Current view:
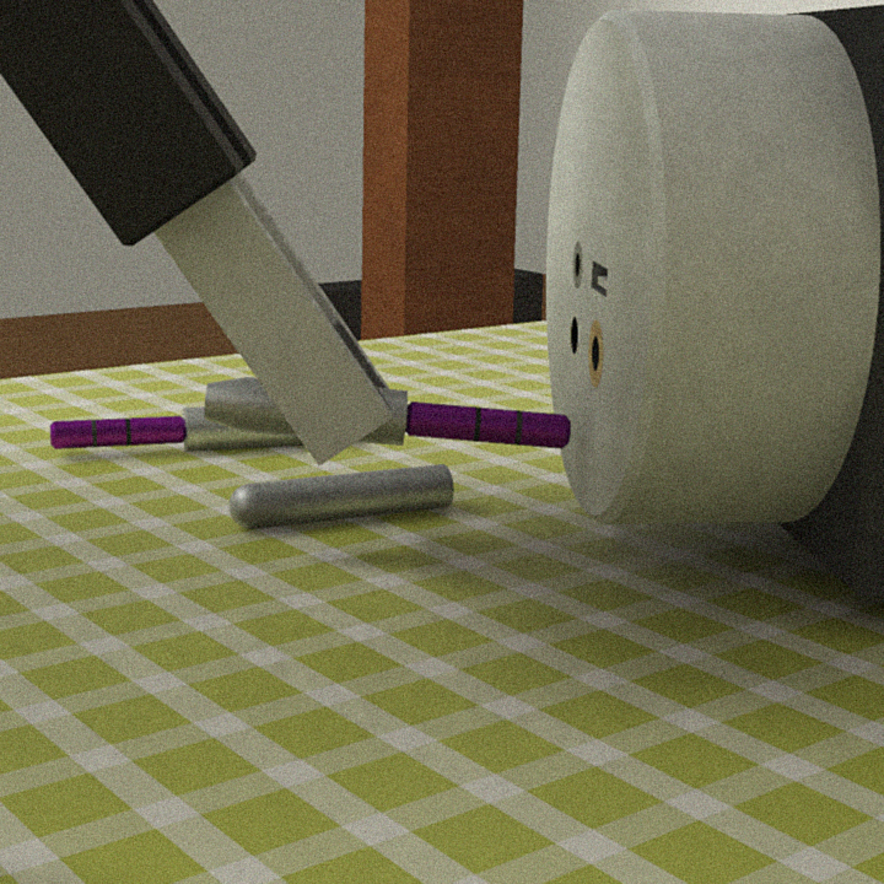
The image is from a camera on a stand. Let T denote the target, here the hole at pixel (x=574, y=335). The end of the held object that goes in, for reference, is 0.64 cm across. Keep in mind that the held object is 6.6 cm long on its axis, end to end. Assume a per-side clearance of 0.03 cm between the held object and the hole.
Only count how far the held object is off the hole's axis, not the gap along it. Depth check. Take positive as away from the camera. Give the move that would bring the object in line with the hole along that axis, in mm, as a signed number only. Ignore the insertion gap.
+5.9
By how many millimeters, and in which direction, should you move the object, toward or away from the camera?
5.9 mm away from the camera
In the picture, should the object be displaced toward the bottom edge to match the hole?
No
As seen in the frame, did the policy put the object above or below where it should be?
Below
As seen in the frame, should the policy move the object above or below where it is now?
Above
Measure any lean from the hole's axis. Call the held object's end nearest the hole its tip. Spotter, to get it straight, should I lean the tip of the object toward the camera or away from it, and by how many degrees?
Away from the camera, 3°
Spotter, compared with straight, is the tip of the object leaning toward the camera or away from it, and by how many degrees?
Toward the camera, 3°
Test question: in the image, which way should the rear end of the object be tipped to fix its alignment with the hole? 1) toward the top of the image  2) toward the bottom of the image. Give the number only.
2
